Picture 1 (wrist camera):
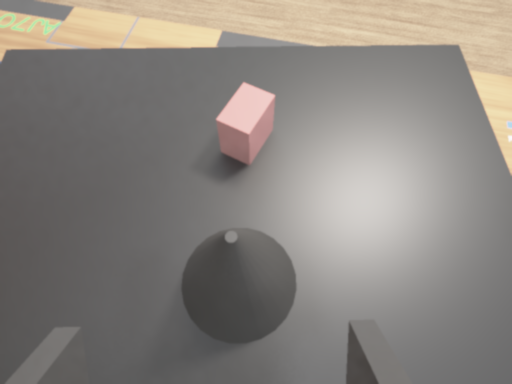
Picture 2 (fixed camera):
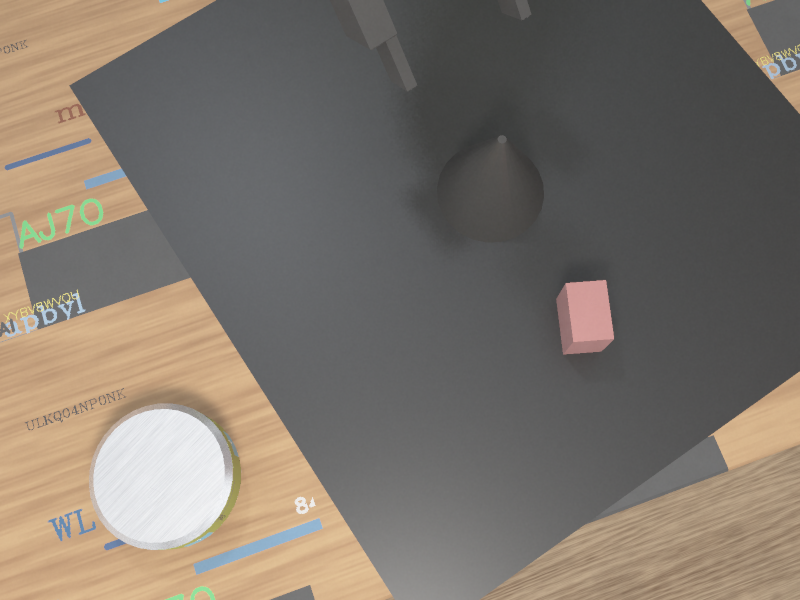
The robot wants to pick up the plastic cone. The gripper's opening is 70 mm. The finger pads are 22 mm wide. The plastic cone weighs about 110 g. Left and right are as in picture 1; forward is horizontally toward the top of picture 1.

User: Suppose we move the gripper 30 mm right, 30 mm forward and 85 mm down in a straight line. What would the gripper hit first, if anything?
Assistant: The plastic cone
